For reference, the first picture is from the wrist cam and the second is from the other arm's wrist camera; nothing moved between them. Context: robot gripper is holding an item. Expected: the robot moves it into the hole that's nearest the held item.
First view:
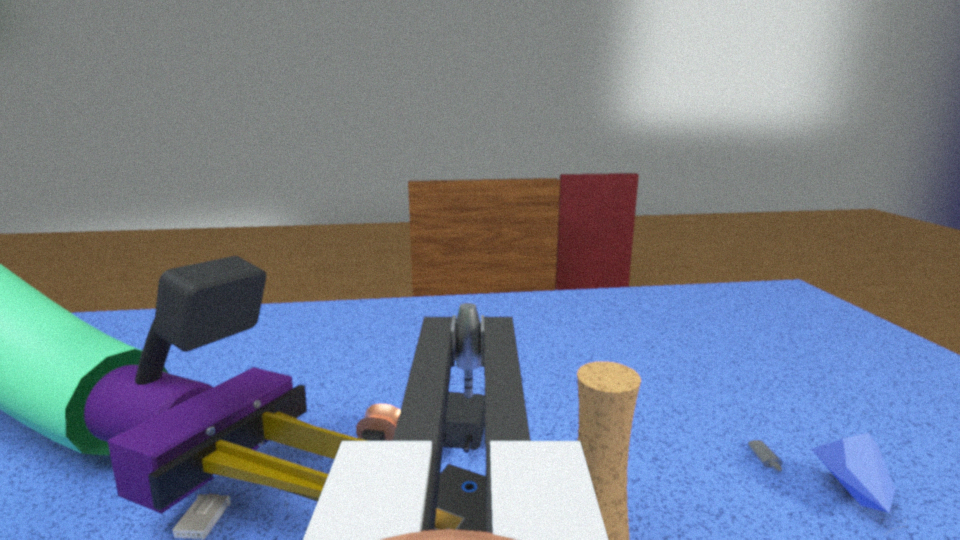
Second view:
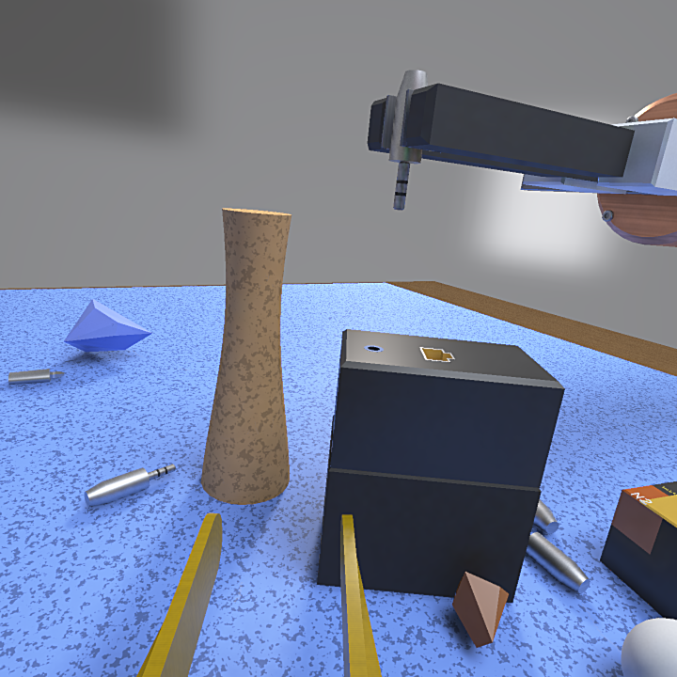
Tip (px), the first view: [468, 396]
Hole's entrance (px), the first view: [469, 486]
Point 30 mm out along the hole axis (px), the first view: [469, 425]
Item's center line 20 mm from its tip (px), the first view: [468, 349]
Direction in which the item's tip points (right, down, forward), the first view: [0.00, 0.95, 0.31]
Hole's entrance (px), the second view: [373, 348]
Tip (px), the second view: [398, 210]
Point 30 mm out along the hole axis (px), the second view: [384, 258]
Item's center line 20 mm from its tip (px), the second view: [407, 140]
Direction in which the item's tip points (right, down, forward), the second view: [-0.09, 0.95, 0.29]
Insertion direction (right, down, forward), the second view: [-0.09, 0.95, 0.29]
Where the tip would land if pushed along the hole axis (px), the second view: [380, 348]
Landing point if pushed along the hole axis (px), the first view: [469, 491]

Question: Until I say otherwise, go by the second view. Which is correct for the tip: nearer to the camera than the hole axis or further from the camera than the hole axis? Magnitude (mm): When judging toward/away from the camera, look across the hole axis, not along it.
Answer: 1.4 mm further

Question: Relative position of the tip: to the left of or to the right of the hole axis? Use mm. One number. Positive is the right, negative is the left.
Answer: 2.4

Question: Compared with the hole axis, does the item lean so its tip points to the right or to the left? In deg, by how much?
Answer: 0°

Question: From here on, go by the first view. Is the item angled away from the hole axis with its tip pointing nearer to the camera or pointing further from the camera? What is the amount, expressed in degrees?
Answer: 0°
